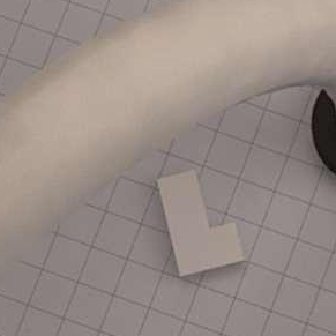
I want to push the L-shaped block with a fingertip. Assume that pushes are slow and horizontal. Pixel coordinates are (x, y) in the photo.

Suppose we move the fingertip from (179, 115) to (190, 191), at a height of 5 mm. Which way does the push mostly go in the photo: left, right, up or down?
down

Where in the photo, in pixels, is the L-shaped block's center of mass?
(196, 228)

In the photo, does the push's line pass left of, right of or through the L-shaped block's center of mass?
Through it

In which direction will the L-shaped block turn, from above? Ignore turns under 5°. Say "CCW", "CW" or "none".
none
